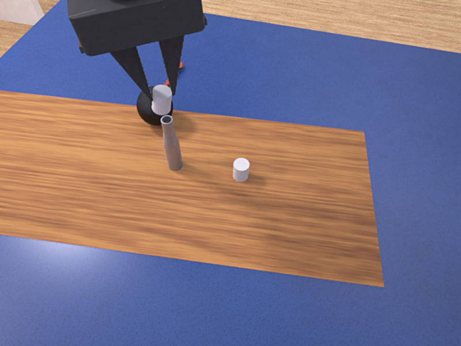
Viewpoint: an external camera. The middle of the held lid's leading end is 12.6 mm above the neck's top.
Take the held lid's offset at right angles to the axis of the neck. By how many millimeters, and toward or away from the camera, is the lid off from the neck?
4.5 mm away from the camera.

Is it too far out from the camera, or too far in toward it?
Too far out from the camera, 4.5 mm.

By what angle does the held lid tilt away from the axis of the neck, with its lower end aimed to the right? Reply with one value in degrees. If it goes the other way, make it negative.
-10

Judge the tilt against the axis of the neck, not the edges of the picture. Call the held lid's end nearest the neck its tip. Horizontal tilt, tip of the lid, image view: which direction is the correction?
Right
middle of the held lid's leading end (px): [161, 108]
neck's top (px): [166, 119]
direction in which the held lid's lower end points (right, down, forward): [-0.22, 0.52, 0.82]
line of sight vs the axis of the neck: 45°
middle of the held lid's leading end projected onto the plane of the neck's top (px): [163, 116]
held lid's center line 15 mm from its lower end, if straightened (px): [159, 97]
